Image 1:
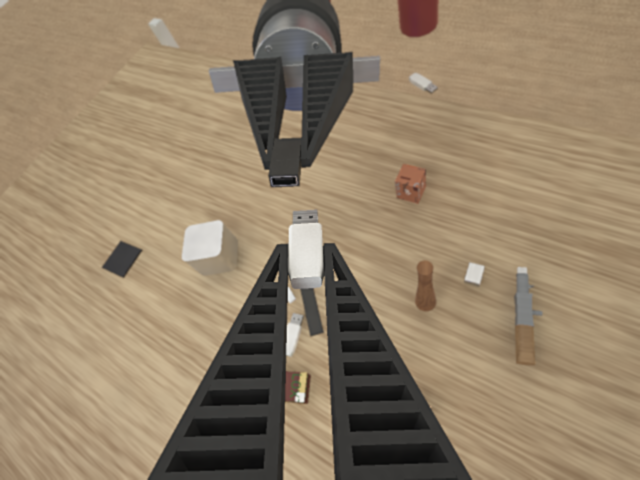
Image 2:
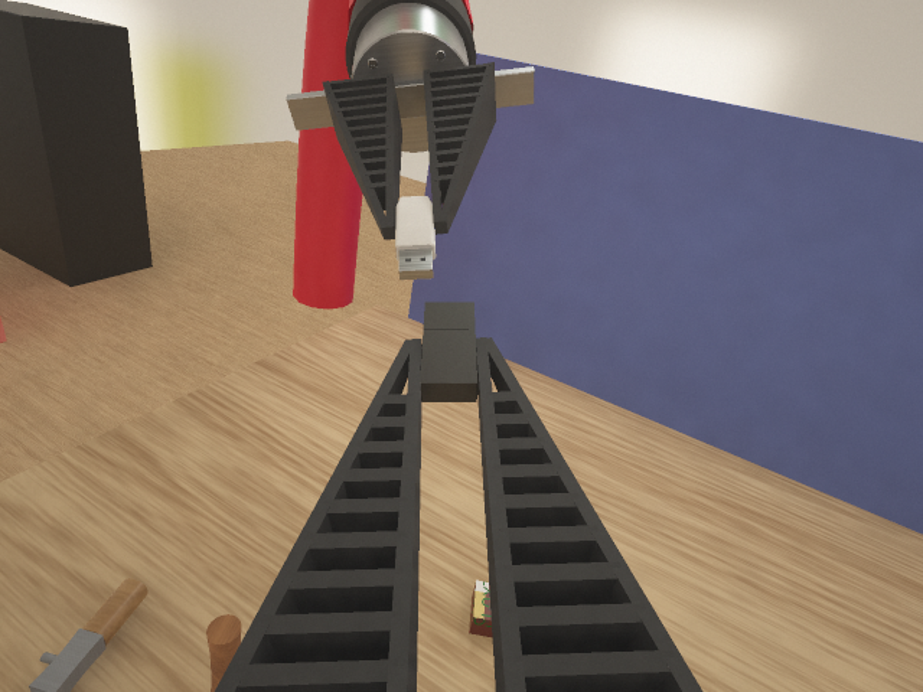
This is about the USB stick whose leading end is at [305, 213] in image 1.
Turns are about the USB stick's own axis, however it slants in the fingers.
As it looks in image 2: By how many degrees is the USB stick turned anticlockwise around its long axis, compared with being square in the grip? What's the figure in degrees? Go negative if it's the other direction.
-4
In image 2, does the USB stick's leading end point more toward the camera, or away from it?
Toward
